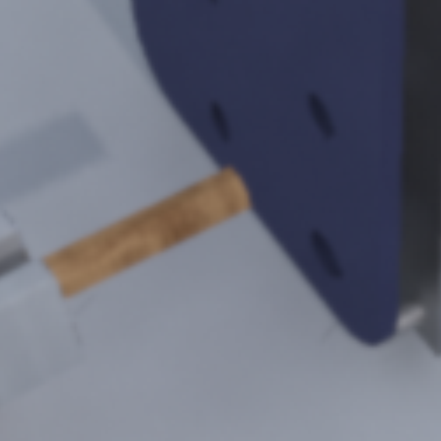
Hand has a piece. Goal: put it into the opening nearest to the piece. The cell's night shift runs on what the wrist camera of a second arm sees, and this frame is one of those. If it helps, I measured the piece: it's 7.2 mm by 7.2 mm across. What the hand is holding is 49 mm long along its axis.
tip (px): (237, 188)
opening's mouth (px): (319, 117)
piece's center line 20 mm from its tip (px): (129, 241)
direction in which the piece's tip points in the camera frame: [0.84, -0.48, 0.27]
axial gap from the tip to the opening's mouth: 16.6 mm
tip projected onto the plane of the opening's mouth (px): (324, 146)

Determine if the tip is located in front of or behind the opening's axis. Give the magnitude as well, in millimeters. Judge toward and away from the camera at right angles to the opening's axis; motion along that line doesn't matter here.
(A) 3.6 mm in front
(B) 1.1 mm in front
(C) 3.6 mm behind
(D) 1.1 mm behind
C

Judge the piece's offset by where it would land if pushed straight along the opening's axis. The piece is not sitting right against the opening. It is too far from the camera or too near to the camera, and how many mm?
Too far from the camera, by 3.6 mm.

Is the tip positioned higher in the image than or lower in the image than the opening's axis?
lower

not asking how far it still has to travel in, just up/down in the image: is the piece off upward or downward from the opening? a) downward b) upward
a
